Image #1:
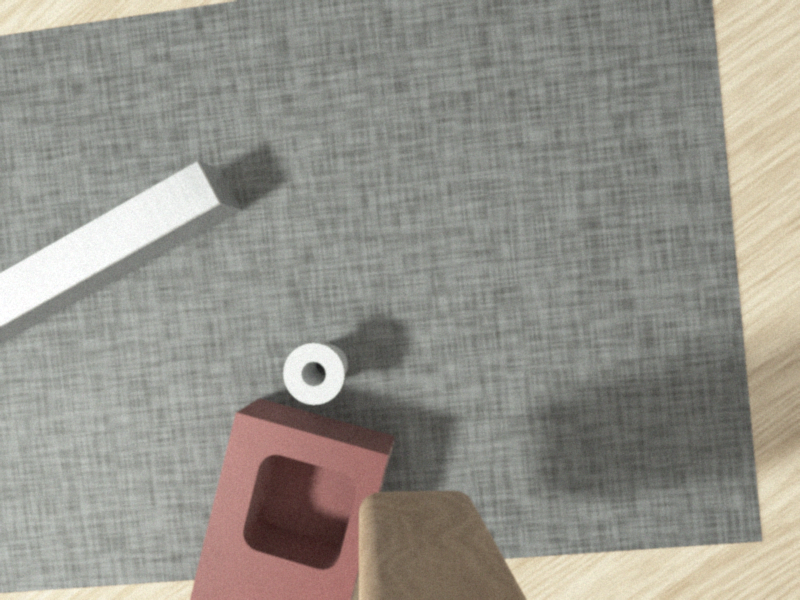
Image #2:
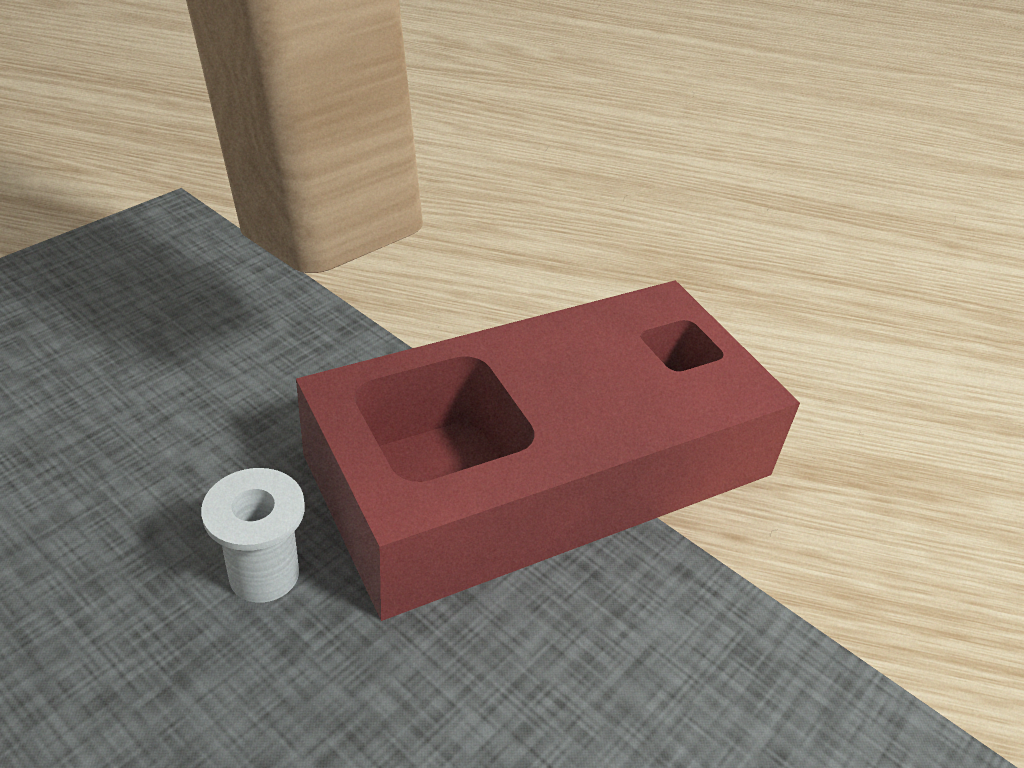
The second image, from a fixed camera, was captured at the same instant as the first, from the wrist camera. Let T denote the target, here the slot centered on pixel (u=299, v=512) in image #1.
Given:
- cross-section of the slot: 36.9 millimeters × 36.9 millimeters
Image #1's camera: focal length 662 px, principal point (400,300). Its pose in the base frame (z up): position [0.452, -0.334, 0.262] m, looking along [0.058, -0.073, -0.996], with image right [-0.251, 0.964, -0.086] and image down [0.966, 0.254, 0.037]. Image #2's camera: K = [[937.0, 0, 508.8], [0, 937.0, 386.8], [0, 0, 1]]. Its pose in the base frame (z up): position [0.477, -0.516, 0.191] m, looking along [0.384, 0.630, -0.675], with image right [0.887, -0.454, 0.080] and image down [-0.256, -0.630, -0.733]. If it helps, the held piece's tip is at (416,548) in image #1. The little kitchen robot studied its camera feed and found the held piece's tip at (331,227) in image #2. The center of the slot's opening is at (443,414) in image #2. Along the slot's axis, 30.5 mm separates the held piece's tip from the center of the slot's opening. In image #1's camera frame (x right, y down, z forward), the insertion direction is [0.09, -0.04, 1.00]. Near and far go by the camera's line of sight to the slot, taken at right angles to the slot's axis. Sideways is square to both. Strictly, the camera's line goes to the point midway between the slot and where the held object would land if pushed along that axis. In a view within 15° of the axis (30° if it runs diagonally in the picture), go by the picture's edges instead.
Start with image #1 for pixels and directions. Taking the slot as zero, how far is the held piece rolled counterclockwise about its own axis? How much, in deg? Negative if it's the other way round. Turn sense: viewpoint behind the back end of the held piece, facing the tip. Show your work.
Across its tip, its midline runs from (360,549) to (472,547)
Matched to the slot, that would run from (362,535) to (470,561)
So it's rolled about 15° counterclockwise
=> +15
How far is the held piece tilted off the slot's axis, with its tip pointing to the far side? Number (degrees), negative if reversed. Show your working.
Tip at (416,548)
30 mm back along its center line: (427,591)
If it were straight, that would be at (410,594)
The difference has a component of 8.8 px to the near side
At about 3.64 px/mm, that's 8.8 / 3.64 = 2.4 mm
Its back end leans asin(2.4 / 30) = 5° that way, so its tip points to the far side
=> +5
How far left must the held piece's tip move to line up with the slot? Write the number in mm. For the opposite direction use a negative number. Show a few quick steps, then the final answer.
Tip at (416,548), slot at (299,512)
Gap along the axis ≈ 30.5 mm
Pushed straight in, it lands at (422,513)
Its miss has a component of 114.5 px right
Scale that way ≈ 2.78 px/mm
Offset = 114.5 / 2.78 = 41.2 mm
=> +41.2
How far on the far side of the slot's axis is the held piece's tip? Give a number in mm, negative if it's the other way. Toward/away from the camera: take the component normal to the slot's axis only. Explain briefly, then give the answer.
Image #1: tip at (416,548), slot at (299,512)
Image #2: tip at (331,227), slot at (443,414)
Let g be the gap along the axis, d the offset away from image #1's camera, and s the offset to the right in image #1
s ≈ 41.2 mm
In image #1 it looks -11.0 mm out along the axis: 0.4 g + 0.9 d - 0.18 s = -11.0
In image #2 it looks 45.2 mm out along the axis: 0.71 g + 0.22 d + 0.66 s = 45.2
Solving: g = 30.8 mm, d = -17.7 mm
=> -17.7
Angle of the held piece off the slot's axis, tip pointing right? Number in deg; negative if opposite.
-8
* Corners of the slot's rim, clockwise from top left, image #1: (262,450), (360,477), (335,574), (238,545)
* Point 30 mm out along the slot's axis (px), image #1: (276,545)
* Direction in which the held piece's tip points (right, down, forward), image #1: [-0.07, -0.01, 1.00]
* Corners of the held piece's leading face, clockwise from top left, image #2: (234,228), (351,184), (431,226), (309,278)
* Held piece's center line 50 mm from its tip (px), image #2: (296,20)
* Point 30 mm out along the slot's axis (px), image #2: (448,319)
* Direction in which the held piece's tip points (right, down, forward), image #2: [0.04, 0.80, 0.60]
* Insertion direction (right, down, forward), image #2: [-0.08, 0.73, 0.67]
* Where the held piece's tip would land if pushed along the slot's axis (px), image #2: (337,323)
